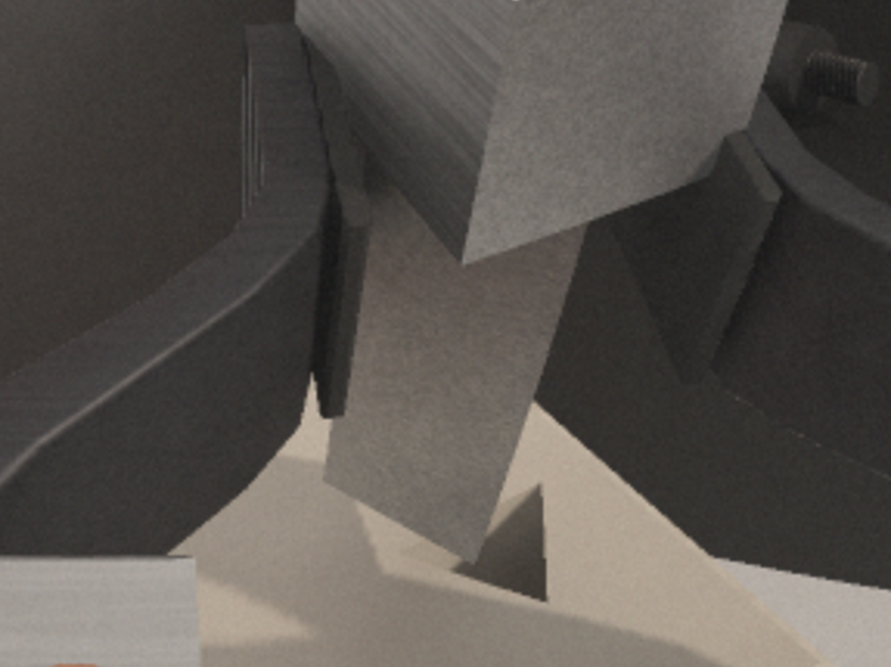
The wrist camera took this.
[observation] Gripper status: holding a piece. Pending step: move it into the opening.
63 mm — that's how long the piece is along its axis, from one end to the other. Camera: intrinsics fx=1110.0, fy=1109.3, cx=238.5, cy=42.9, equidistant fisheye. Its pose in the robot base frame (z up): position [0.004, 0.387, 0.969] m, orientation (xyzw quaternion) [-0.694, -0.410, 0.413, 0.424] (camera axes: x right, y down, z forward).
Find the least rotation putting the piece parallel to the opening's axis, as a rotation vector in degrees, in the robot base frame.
[8, -19, 0]
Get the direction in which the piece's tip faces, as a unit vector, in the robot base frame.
[-0.33, -0.14, -0.93]
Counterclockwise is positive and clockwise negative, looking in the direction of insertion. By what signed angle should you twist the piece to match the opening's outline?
-2°
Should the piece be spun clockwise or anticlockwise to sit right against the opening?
clockwise
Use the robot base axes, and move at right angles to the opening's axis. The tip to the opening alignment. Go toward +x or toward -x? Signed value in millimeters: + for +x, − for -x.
2.9
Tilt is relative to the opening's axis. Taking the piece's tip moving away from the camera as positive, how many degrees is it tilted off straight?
15°
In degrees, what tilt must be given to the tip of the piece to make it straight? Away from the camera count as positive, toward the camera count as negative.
-15°
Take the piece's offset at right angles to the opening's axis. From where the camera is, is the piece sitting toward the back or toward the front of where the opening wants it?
back
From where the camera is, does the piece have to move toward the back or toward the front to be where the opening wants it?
front
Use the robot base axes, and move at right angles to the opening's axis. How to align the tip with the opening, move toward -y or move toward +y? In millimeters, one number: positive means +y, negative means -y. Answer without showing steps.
5.2
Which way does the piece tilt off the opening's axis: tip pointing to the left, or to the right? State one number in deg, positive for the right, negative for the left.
-15
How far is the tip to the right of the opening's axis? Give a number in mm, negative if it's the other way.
-5.9
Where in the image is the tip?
(423, 488)
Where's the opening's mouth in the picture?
(494, 544)
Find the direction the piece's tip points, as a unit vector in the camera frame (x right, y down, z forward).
[-0.02, 0.84, 0.55]
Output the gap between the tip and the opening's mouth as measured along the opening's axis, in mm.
8.6
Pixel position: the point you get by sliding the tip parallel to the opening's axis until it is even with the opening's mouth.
(435, 550)
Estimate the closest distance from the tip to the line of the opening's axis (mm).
5.9
